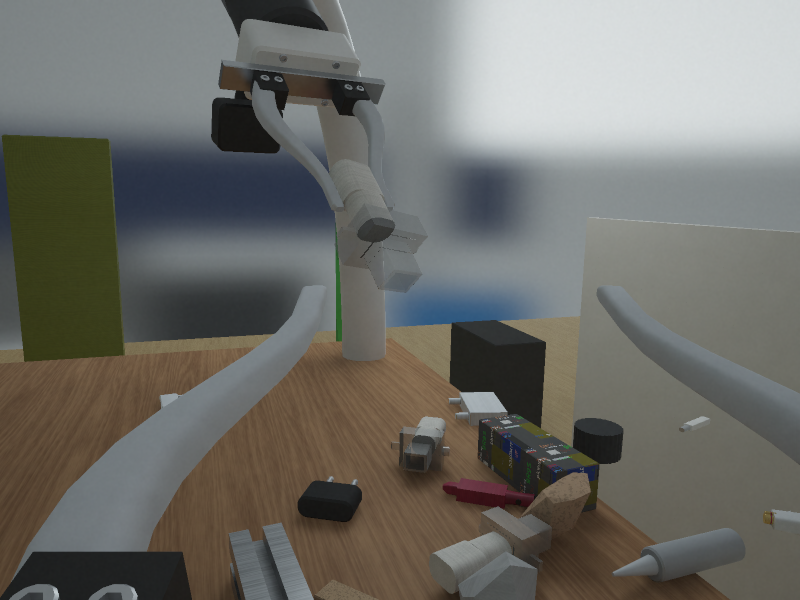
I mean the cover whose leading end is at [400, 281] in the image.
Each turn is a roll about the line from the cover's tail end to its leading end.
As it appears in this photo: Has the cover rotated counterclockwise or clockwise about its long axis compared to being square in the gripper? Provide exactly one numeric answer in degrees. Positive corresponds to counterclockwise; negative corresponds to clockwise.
-15

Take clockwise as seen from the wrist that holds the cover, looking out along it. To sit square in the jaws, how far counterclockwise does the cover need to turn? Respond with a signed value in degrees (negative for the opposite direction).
-15

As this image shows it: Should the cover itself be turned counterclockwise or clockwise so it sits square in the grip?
counterclockwise

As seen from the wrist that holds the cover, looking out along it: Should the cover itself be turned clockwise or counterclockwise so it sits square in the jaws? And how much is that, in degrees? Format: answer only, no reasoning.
clockwise, 15°
